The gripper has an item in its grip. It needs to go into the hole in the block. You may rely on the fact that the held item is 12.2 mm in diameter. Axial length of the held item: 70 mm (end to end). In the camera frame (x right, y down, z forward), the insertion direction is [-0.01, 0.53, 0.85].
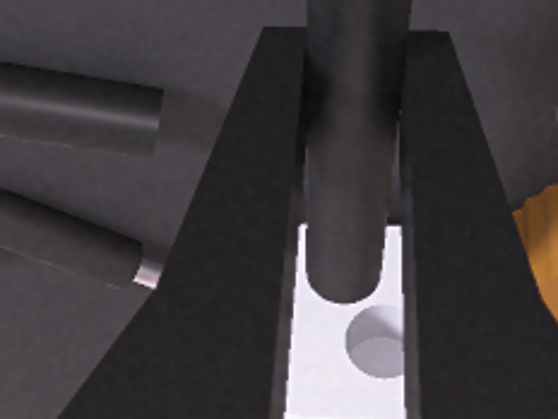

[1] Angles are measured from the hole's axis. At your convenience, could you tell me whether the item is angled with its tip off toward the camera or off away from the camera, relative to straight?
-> Toward
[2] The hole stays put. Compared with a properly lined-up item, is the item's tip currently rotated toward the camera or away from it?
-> The tip is rotated 3° toward the camera.
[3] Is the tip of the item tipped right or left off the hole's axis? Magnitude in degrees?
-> left, 1°
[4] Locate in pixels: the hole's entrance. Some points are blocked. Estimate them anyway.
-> x=384, y=340
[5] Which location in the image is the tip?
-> x=343, y=270
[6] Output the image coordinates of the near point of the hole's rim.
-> x=382, y=378
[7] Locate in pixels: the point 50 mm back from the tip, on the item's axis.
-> x=355, y=70
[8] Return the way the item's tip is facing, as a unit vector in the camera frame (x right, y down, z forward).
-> [-0.03, 0.58, 0.82]
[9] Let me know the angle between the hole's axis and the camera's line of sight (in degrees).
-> 23°
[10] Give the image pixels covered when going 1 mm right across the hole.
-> 5.7
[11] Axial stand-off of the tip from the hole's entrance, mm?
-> 24 mm
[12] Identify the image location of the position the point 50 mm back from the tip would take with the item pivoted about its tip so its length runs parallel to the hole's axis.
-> x=347, y=89
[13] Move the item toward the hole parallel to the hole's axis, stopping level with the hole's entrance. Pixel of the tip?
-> x=342, y=330
